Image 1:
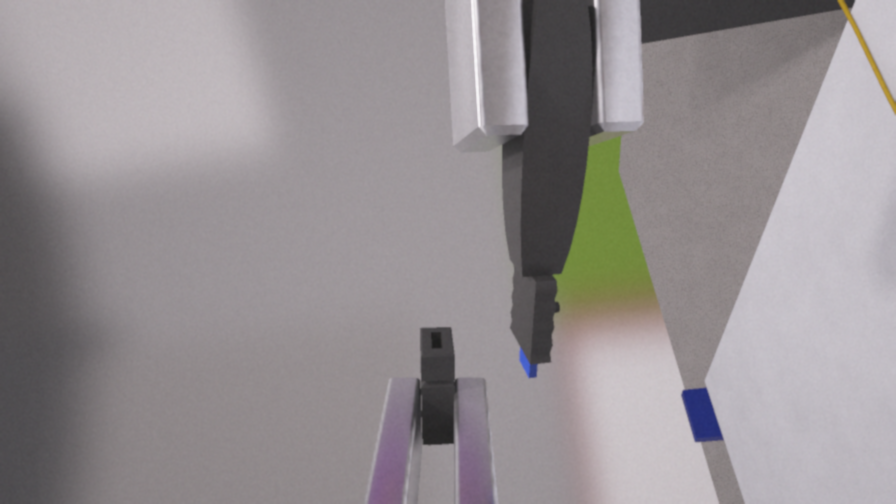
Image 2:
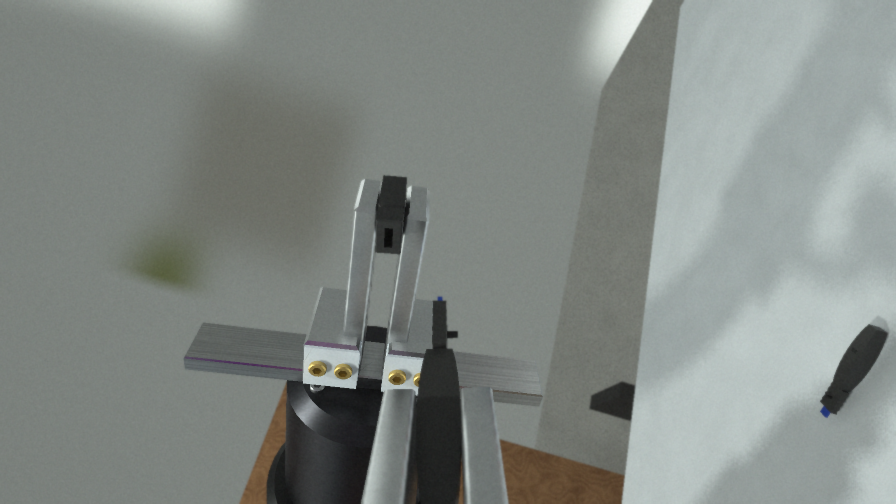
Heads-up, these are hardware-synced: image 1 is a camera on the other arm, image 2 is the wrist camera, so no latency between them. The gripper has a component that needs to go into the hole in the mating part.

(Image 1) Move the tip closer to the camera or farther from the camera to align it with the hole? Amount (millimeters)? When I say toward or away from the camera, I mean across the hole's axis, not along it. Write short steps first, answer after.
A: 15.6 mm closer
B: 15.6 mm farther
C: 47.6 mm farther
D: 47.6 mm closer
Image 1: tip at [527, 369], hole at [436, 340]
Image 2: tip at [440, 303], hole at [388, 238]
Let g be the gap along the axis, d the offset away from image 1's camera, and s the offset to the right in image 1
s ≈ 17.3 mm
In image 1 it looks -5.2 mm out along the axis: 0.85 g + 0.53 d - 0.05 s = -5.2
In image 2 it looks 15.9 mm out along the axis: 0.6 g - 0.8 d + 0.04 s = 15.9
Solving: g = 4.6 mm, d = -15.6 mm
So: B
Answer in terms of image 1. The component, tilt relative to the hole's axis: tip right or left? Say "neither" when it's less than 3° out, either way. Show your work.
Tip at [527, 369]
50 mm back along its center line: [548, 67]
If it were straight, that would be at [548, 67]
The difference has a component of 0.0 px left
At about 7.28 px/mm, that's 0.0 / 7.28 = 0.0 mm
Its tail end leans asin(0.0 / 50) = 0° that way
So: neither
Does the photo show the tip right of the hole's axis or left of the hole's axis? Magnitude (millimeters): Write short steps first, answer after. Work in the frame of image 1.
Tip at [527, 369], hole at [436, 340]
Gap along the axis ≈ 4.6 mm
Pushed straight in, it lands at [526, 390]
Its miss has a component of 90.5 px right
Scale that way ≈ 5.24 px/mm
Offset = 90.5 / 5.24 = 17.3 mm
So: right, 17.3 mm
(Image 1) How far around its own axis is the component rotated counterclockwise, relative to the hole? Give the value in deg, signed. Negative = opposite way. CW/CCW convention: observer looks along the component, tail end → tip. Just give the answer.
7
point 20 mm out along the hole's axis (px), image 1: [435, 250]
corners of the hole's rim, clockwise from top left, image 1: [430, 332], [441, 331], [442, 348], [431, 348]
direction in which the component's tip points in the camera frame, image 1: [-0.01, 0.92, 0.40]
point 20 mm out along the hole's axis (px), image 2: [381, 289]
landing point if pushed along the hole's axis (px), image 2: [440, 292]
